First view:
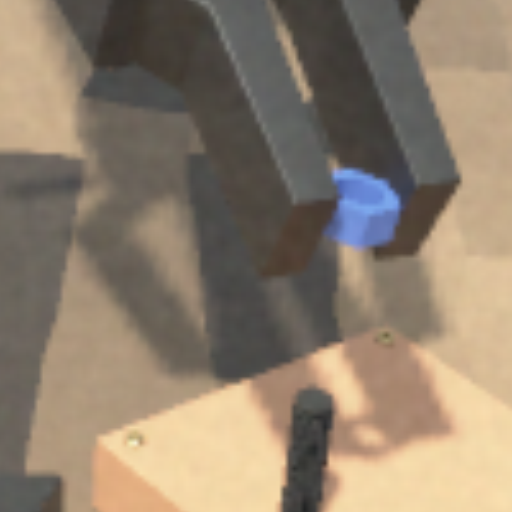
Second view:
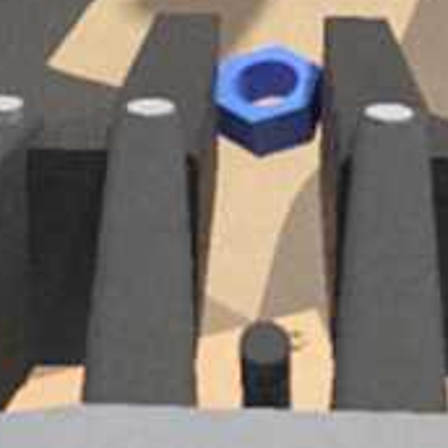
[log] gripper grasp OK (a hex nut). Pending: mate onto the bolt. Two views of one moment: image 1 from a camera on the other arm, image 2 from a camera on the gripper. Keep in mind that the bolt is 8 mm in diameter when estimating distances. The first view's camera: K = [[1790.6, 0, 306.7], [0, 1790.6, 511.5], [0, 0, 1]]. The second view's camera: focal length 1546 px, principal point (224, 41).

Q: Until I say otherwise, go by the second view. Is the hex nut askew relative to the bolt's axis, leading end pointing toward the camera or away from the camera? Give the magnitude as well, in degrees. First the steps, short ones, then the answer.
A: If it were straight, the hex nut would be seen about 43° from end-on
It's seen about 47° from end-on
Its upper end leans 47 - 43 = 4° away from the camera, so its leading end points toward the camera
Answer: 4 degrees toward
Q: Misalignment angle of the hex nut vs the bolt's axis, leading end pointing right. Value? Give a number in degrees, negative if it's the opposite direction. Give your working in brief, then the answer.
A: Leading end at (272, 120)
10 mm back along its center line: (262, 62)
If it were straight, that would be at (271, 66)
The difference has a component of 8.7 px left
At about 7.9 px/mm, that's 8.7 / 7.9 = 1.1 mm
Its upper end leans asin(1.1 / 10) = 6° that way, so its leading end points right
Answer: +6
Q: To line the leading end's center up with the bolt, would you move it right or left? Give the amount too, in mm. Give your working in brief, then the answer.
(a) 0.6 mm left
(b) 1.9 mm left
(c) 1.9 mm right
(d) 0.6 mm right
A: Leading end at (272, 120), bolt at (264, 341)
Gap along the axis ≈ 39.8 mm
Pushed straight on, it lands at (276, 303)
Its miss has a component of 12.6 px right
Scale that way ≈ 6.79 px/mm
Offset = 12.6 / 6.79 = 1.9 mm
Answer: b
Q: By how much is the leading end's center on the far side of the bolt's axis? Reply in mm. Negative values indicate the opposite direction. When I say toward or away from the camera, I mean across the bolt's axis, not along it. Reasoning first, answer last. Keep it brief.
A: The second view: leading end at (272, 120), bolt at (264, 341)
The first view: leading end at (349, 226), bolt at (315, 398)
Let g be the gap along the axis, d the offset away from the second view's camera, and s the offset to the right in the second view
s ≈ 1.9 mm
In the second view it looks 28.2 mm out along the axis: 0.57 g + 0.82 d - 0.01 s = 28.2
In the first view it looks 29.4 mm out along the axis: 0.83 g - 0.48 d - 0.29 s = 29.4
Solving: g = 39.9 mm, d = 6.7 mm
Answer: +6.7
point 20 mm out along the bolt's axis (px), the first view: (327, 305)
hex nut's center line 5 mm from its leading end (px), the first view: (357, 200)
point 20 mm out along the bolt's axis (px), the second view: (262, 255)
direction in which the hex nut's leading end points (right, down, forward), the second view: [0.15, 0.76, 0.64]
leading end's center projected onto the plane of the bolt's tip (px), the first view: (322, 420)
